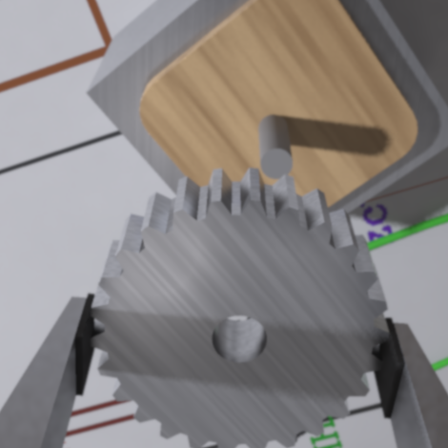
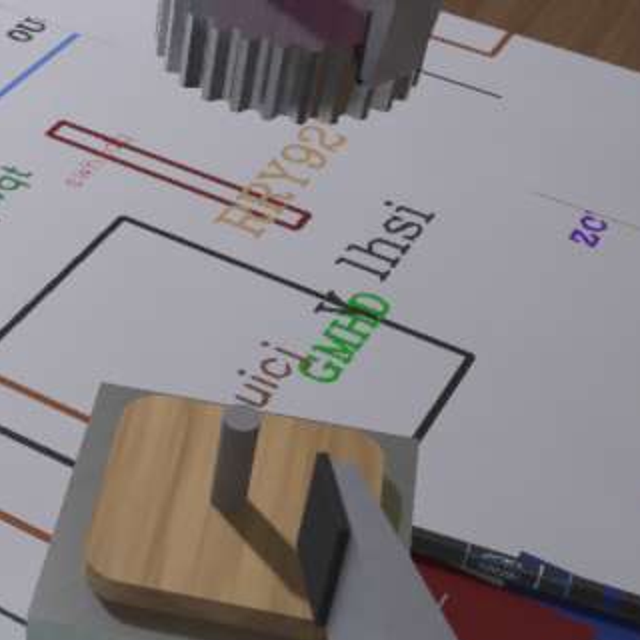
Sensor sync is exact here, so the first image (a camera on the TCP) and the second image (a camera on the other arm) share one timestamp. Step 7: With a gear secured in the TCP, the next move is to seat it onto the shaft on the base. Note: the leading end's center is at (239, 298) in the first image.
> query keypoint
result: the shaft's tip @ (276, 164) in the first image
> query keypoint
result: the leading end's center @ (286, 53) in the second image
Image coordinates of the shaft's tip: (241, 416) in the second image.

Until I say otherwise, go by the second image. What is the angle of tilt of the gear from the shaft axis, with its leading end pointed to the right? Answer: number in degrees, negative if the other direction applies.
-1
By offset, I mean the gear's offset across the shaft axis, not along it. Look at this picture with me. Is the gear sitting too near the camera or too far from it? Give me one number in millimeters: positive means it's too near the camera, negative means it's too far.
-12.8 mm
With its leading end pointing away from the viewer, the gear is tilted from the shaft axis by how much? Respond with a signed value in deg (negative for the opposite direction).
-2
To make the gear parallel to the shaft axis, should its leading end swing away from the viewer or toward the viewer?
Away
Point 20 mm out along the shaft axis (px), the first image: (279, 193)
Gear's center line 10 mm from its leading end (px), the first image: (239, 326)
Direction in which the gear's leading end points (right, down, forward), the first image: [0.00, -0.52, 0.85]
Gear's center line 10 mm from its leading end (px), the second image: (295, 5)
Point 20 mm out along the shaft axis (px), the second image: (252, 352)
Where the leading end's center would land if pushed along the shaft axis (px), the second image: (234, 378)
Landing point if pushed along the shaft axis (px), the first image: (239, 137)
